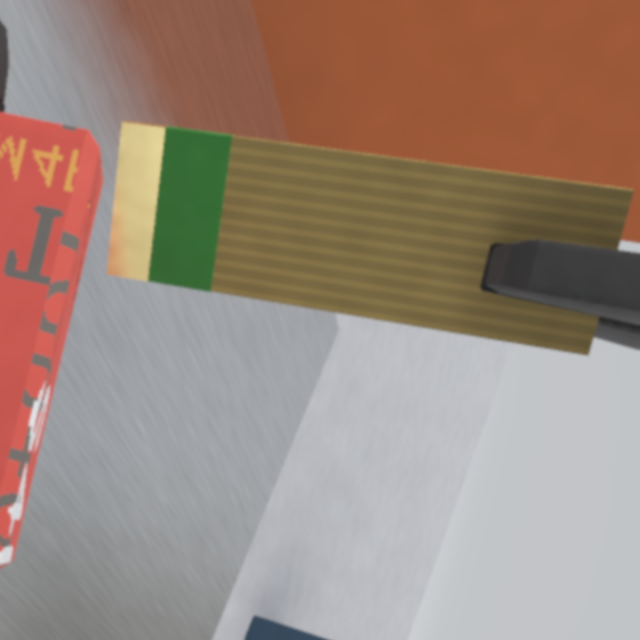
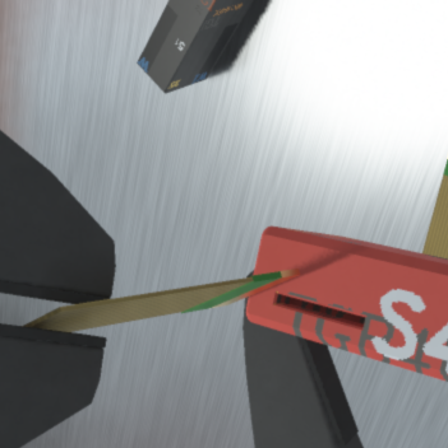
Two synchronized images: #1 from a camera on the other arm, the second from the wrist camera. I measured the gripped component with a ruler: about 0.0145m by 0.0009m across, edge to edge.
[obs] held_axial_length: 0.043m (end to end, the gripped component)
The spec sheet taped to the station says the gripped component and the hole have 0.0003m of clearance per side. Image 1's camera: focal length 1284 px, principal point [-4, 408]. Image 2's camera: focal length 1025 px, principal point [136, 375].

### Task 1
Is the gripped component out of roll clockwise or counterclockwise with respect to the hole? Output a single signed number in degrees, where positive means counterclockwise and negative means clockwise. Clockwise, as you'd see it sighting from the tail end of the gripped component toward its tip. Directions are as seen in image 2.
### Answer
+30
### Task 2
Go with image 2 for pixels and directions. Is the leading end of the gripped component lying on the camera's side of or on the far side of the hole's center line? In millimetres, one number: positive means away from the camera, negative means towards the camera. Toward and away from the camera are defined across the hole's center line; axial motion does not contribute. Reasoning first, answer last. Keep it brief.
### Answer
Image 2: tip at [261, 287], hole at [317, 310]
Image 1: tip at [115, 199], hole at [70, 282]
Let g be the gap along the axis, d the offset away from image 2's camera, and s the offset downward in image 2
s ≈ -2.7 mm
In image 2 it looks 8.1 mm out along the axis: 0.56 g + 0.83 d + 0.01 s = 8.1
In image 1 it looks 2.4 mm out along the axis: 1.0 g - 0.09 s = 2.4
Solving: g = 2.2 mm, d = 8.3 mm
Answer: +8.3
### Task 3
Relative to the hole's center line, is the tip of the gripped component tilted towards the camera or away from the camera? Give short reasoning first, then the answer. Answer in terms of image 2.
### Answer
If it were straight, the gripped component would be seen about 37° from end-on
It's seen about 40° from end-on
Its tail end leans 40 - 37 = 3° away from the camera, so its tip points towards the camera
Answer: Towards
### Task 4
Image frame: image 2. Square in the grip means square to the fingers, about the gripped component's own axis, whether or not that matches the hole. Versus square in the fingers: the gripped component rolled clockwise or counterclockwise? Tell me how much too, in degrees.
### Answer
22° counterclockwise
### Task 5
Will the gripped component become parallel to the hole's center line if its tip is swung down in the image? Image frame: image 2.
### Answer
Yes
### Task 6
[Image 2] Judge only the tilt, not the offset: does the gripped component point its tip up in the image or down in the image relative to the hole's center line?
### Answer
Up
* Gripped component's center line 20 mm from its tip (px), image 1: [333, 232]
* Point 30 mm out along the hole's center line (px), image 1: [400, 354]
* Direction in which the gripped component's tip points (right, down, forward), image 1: [-0.94, -0.19, 0.28]
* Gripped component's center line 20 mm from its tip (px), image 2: [163, 303]
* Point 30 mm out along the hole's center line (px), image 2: [174, 302]
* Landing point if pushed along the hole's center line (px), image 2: [270, 288]
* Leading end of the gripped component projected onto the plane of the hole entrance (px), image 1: [93, 194]
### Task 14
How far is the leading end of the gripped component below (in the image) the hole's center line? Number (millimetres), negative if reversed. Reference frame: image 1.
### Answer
-8.3
